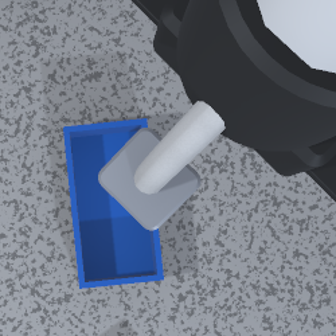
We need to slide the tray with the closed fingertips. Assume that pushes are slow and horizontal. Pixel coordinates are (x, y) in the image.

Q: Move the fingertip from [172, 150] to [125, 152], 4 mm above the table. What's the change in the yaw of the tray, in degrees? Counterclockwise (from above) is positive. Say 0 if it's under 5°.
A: 18
